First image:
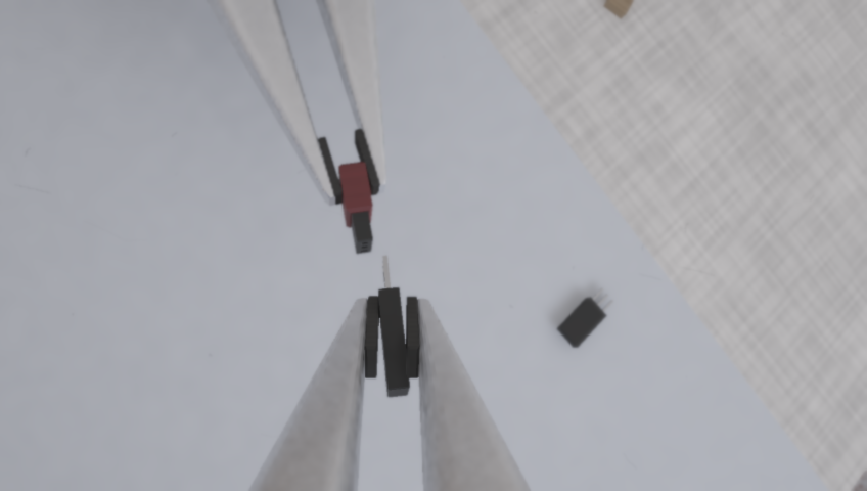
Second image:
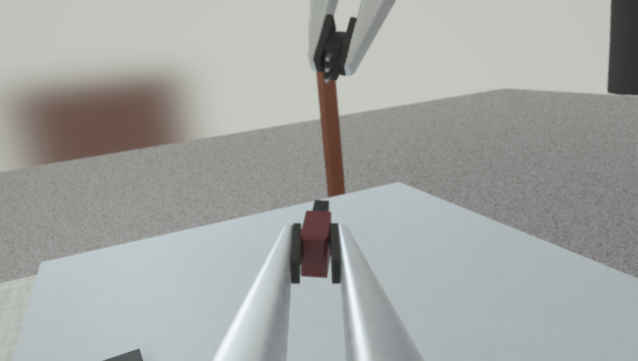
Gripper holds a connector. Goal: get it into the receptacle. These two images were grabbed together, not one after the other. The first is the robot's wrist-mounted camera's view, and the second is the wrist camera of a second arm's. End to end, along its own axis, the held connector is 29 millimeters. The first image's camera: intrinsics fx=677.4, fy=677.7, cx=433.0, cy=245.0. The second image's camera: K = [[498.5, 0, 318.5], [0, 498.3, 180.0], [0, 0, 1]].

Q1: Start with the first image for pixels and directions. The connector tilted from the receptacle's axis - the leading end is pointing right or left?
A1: Right
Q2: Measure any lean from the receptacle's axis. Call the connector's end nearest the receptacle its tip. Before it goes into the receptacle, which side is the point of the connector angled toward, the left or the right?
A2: It's angled toward the right.
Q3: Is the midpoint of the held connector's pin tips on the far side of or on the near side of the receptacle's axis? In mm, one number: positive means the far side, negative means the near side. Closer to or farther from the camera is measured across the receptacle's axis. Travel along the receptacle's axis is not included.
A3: -43.1
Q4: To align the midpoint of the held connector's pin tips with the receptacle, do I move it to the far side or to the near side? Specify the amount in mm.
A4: 43.1 mm to the far side
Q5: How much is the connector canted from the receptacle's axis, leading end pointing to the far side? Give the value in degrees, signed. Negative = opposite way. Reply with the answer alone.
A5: 3
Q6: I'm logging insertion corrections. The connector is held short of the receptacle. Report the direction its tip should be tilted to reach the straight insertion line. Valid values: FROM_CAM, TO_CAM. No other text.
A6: TO_CAM
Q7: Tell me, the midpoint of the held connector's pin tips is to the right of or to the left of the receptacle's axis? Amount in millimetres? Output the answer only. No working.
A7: 4.3 mm right
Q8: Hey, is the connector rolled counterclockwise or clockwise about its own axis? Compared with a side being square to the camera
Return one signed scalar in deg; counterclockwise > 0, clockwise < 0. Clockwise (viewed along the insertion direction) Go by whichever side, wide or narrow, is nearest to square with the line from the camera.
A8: -2
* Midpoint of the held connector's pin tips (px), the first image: (384, 261)
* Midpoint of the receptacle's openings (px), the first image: (364, 247)
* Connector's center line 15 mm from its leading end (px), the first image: (391, 327)
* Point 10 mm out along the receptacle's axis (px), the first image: (370, 280)
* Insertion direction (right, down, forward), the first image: [-0.20, -0.94, 0.29]
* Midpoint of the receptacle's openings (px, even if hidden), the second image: (322, 215)
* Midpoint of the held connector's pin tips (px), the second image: (327, 70)
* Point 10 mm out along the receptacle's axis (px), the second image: (324, 200)
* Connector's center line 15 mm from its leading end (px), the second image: (334, 57)
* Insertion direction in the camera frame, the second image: [-0.11, 0.46, -0.88]
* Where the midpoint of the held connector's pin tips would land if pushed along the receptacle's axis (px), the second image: (321, 86)
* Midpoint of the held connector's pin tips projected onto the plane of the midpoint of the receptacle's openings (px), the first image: (371, 188)
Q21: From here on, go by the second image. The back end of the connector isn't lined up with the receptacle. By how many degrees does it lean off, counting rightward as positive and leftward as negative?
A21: +4°
